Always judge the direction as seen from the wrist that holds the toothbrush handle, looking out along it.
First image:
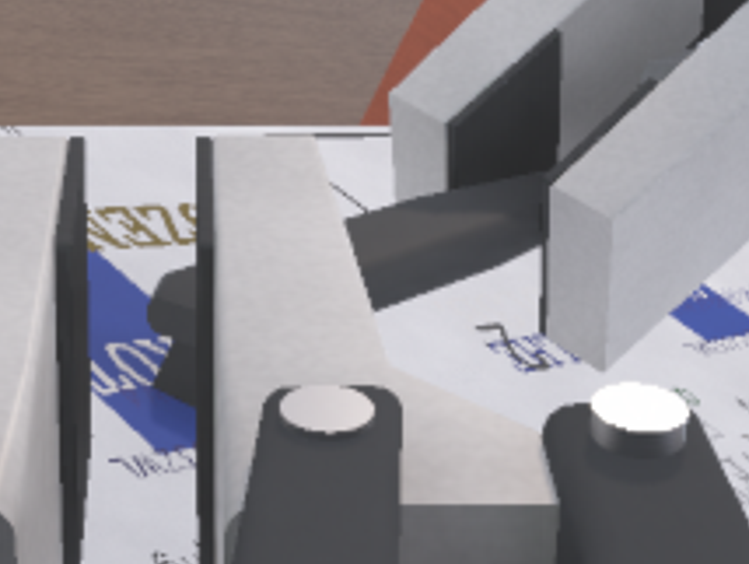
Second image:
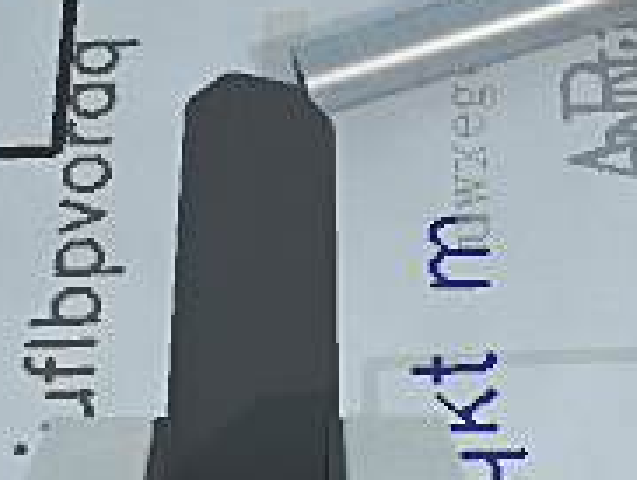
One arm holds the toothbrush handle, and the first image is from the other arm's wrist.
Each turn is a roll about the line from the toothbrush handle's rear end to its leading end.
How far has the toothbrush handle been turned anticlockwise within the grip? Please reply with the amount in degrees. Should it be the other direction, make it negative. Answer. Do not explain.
-16
